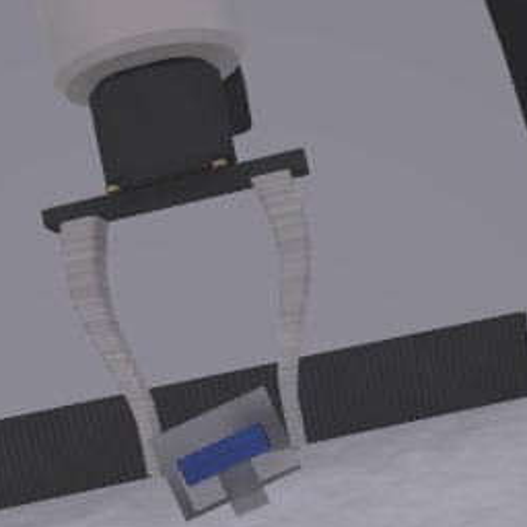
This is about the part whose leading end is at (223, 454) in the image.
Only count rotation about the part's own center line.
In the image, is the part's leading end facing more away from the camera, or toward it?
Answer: Toward
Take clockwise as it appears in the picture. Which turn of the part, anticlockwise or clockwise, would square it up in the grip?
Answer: Clockwise
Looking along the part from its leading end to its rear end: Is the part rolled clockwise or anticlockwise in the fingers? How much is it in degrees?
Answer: Anticlockwise, 13.7°
